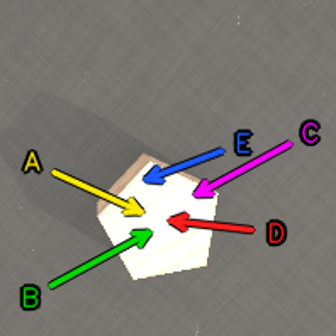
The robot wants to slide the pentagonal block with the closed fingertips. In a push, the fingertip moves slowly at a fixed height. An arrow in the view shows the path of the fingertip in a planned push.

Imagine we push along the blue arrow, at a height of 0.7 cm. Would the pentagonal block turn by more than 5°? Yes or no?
Yes
